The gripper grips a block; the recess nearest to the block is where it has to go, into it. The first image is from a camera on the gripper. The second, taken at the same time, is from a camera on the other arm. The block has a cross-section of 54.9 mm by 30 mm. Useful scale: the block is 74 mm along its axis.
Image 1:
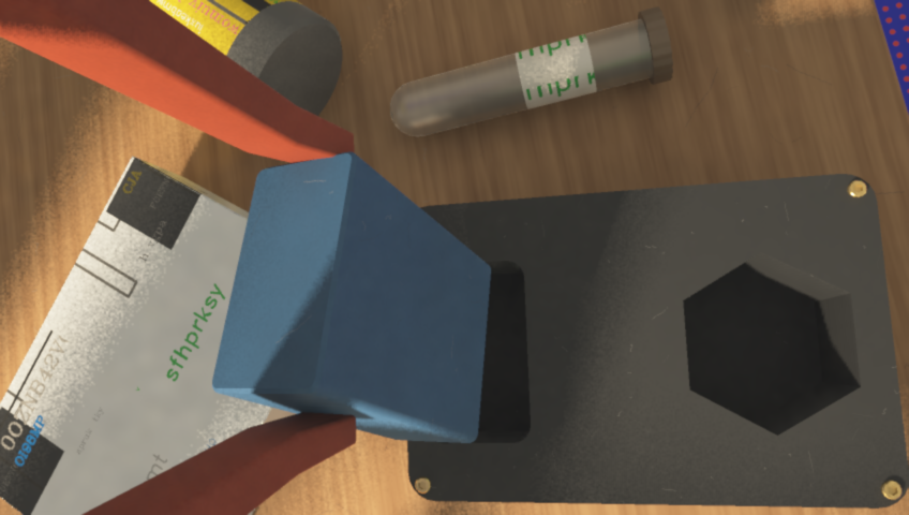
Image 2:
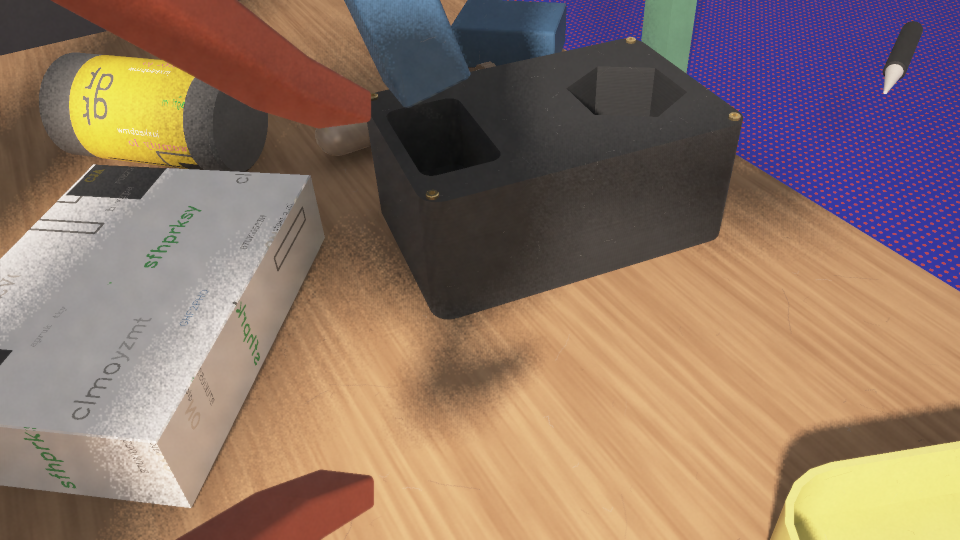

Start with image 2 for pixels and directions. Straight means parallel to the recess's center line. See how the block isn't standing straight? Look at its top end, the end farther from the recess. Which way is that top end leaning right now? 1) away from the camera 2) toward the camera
1
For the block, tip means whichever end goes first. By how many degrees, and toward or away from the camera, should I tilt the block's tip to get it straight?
10 degrees, away from the camera.
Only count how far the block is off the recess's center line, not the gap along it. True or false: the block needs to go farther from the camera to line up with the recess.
True
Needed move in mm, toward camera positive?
-1.1 mm
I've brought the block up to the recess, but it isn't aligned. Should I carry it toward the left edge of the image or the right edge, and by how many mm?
The right edge, 4.8 mm
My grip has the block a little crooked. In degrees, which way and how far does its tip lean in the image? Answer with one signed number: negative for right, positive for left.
-19°
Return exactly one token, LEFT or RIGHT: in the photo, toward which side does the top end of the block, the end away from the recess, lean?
LEFT
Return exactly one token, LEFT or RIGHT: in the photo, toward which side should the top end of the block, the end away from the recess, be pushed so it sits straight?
RIGHT
